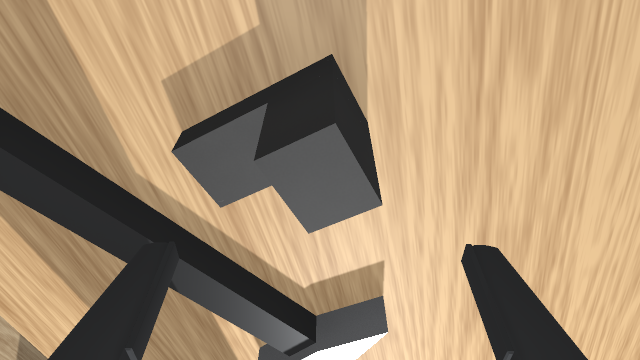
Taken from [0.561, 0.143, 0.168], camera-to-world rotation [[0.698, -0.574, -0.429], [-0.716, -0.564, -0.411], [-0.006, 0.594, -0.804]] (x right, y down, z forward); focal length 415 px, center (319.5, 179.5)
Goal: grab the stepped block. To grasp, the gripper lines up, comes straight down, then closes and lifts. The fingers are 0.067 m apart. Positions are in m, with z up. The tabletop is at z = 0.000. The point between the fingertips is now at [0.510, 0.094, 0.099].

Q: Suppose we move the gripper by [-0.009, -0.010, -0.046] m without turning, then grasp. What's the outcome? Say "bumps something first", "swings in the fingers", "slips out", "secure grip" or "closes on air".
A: secure grip

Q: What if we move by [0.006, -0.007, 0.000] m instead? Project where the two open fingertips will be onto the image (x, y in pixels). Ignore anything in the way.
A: [215, 252] and [500, 254]

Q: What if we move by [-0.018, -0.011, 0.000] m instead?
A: [177, 303] and [431, 306]

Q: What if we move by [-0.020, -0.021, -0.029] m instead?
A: [223, 245] and [424, 247]

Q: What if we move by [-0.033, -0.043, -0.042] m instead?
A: [254, 267] and [425, 268]
